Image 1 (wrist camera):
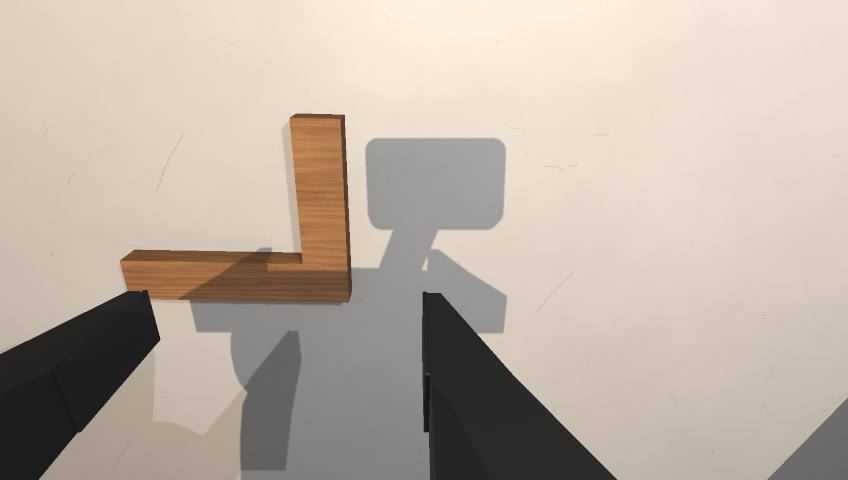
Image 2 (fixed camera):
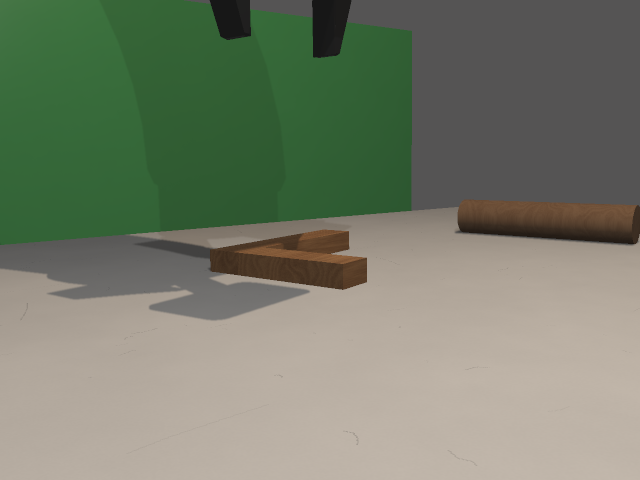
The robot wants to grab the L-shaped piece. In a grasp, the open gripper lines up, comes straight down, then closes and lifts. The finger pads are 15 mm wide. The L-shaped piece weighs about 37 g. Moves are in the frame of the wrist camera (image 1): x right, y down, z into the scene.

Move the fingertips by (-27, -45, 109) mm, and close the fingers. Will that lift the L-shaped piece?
Yes

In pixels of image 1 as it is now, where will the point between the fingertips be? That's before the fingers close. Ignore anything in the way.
(300, 191)

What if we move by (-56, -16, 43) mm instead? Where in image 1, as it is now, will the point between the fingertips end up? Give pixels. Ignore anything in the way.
(171, 250)

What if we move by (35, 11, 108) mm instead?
(422, 301)

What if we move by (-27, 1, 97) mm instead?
(294, 282)

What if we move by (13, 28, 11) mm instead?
(345, 406)

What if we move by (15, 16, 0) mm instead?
(347, 375)

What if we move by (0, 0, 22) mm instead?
(310, 303)

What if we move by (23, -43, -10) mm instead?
(371, 144)

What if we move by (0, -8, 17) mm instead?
(306, 278)
